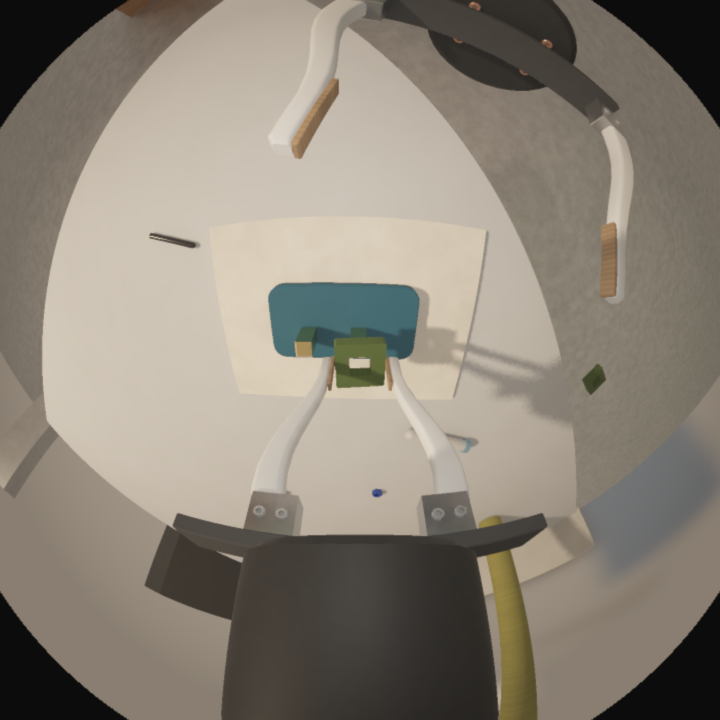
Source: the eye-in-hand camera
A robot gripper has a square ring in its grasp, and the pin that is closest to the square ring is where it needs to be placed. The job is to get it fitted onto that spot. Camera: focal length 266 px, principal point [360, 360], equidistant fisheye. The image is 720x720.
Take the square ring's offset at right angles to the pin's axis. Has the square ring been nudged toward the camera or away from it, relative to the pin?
Toward it
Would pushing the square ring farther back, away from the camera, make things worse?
No
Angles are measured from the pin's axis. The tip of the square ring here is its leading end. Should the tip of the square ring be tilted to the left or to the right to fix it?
The tip should be tilted to the right.
